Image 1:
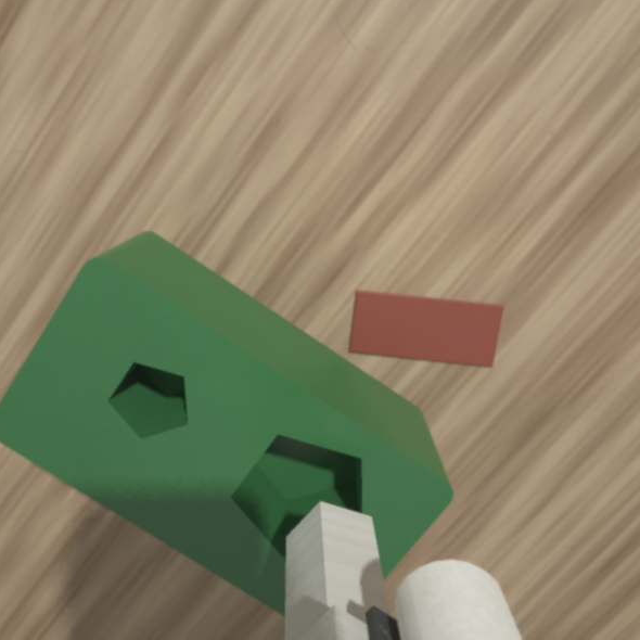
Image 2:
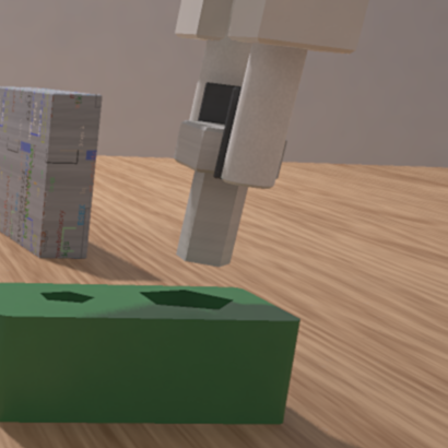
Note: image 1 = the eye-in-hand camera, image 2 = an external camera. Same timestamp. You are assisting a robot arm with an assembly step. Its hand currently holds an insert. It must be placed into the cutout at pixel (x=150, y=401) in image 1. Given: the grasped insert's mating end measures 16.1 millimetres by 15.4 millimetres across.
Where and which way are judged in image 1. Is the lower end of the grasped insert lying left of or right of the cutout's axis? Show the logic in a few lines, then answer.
Tip at (332, 538), cutout at (150, 401)
Gap along the axis ≈ 11.2 mm
Pushed straight in, it lands at (330, 498)
Its miss has a component of 197.9 px right
Scale that way ≈ 4.94 px/mm
Offset = 197.9 / 4.94 = 40.1 mm
So: Right
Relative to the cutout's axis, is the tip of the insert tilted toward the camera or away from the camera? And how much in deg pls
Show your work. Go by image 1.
If it were straight, the insert would be seen about 40° from end-on
It's seen about 44° from end-on
Its tail end leans 44 - 40 = 4° away from the camera, so its tip points toward the camera
So: 4 degrees toward
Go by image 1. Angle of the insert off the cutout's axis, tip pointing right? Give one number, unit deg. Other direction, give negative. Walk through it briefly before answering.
Tip at (332, 538)
10 mm back along its center line: (336, 585)
If it were straight, that would be at (334, 581)
The difference has a component of 3.7 px right
At about 6.01 px/mm, that's 3.7 / 6.01 = 0.6 mm
Its tail end leans asin(0.6 / 10) = 3° that way, so its tip points left
So: -3
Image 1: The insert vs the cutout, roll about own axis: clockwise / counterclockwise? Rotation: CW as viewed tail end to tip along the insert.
Clockwise
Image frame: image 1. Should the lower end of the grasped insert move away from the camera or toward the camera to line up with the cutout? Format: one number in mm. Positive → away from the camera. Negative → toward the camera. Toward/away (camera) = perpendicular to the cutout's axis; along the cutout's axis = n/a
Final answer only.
-11.8
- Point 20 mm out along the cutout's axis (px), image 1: (113, 459)
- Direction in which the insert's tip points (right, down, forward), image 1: [0.00, -0.28, 0.96]
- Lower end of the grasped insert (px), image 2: (202, 260)
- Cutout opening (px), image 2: (66, 296)
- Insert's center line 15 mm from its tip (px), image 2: (214, 210)
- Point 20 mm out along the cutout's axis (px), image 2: (72, 229)
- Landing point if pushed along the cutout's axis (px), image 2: (197, 297)
